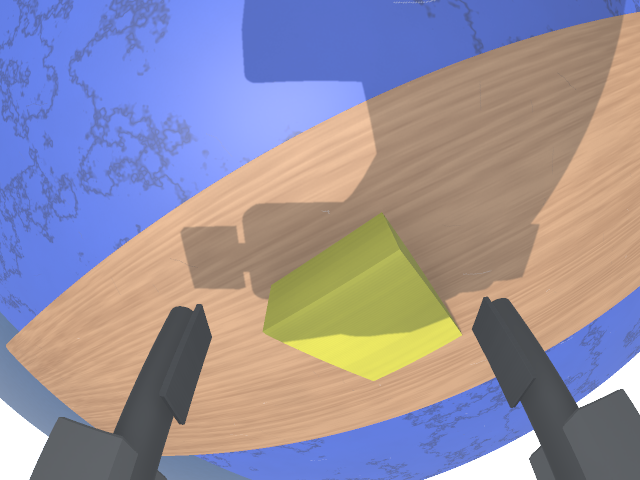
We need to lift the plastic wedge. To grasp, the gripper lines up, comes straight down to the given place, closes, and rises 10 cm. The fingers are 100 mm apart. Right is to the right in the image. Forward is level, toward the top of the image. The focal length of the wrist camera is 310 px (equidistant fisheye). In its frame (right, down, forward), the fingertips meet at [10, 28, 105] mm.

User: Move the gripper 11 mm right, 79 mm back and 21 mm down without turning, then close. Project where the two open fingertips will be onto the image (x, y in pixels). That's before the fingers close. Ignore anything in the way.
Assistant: [267, 395] and [437, 386]

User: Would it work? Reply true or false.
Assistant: false

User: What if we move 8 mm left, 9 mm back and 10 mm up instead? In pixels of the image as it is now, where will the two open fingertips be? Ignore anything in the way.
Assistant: [185, 356] and [460, 351]

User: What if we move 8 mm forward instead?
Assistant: [202, 305] and [481, 297]

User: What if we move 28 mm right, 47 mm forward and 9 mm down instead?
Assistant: [275, 183] and [554, 191]

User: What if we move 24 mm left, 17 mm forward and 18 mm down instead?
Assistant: [157, 253] and [414, 251]

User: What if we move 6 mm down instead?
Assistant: [211, 310] and [471, 304]
